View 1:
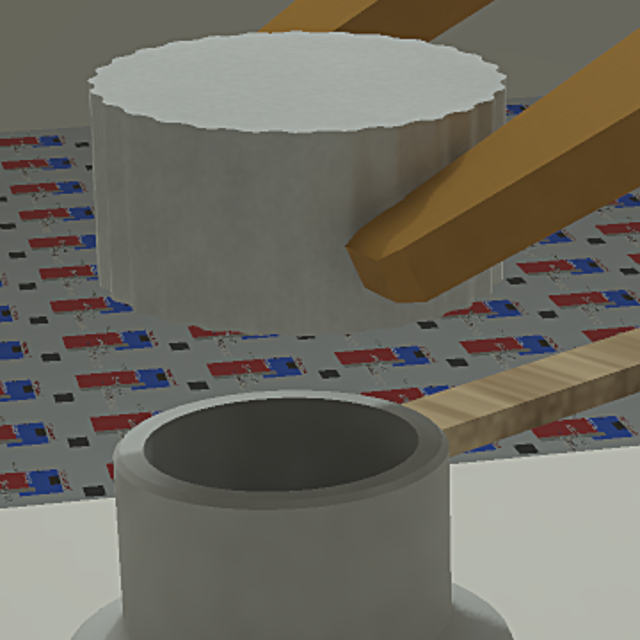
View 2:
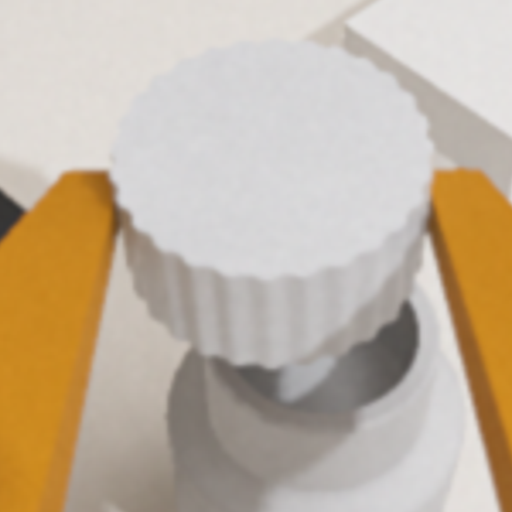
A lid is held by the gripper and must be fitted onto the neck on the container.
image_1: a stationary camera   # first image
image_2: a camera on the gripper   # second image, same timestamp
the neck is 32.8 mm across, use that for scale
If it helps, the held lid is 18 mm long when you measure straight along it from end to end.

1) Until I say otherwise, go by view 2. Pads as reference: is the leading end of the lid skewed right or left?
right

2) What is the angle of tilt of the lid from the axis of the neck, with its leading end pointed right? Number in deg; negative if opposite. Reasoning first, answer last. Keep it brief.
Leading end at [274, 242]
10 mm back along its center line: [272, 192]
If it were straight, that would be at [275, 192]
The difference has a component of 3.0 px left
At about 8.31 px/mm, that's 3.0 / 8.31 = 0.4 mm
Its top leans asin(0.4 / 10) = 2° that way, so its leading end points right
Final answer: +2
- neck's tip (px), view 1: [281, 442]
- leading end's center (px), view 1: [301, 269]
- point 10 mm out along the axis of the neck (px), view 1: [277, 344]
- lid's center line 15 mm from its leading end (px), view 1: [298, 111]
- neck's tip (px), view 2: [322, 330]
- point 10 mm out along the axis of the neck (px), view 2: [325, 289]
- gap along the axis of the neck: 19.3 mm
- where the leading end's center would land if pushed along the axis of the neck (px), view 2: [273, 327]
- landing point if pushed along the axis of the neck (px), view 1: [308, 463]
